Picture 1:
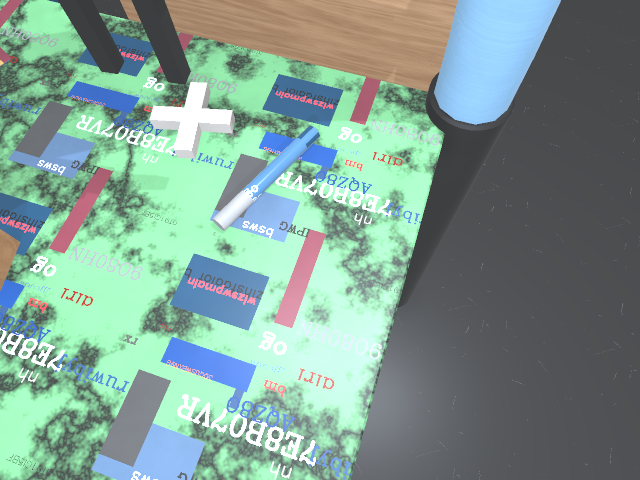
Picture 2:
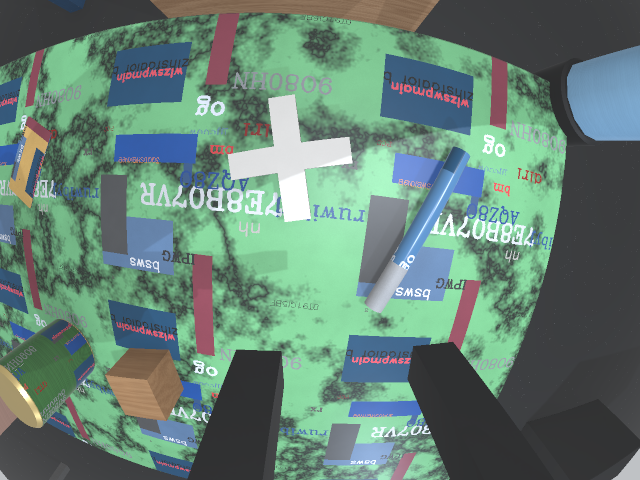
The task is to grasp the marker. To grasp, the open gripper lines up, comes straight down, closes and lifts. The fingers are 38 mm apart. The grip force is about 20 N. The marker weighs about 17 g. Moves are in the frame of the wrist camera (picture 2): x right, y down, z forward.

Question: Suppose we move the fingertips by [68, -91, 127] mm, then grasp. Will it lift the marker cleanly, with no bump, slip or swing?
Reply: No

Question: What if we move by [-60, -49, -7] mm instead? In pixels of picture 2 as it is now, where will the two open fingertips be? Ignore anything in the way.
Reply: [95, 202] and [199, 195]

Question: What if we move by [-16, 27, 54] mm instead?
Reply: [266, 371] and [343, 370]

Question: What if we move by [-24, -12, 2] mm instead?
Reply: [206, 323] and [332, 325]

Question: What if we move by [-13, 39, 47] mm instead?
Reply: [270, 396] and [349, 396]

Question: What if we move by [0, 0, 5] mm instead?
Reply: [284, 360] and [405, 355]

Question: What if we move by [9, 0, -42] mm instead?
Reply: [310, 463] and [509, 431]

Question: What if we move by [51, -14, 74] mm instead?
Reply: [395, 283] and [457, 280]

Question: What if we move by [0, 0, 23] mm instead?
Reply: [290, 341] and [392, 338]
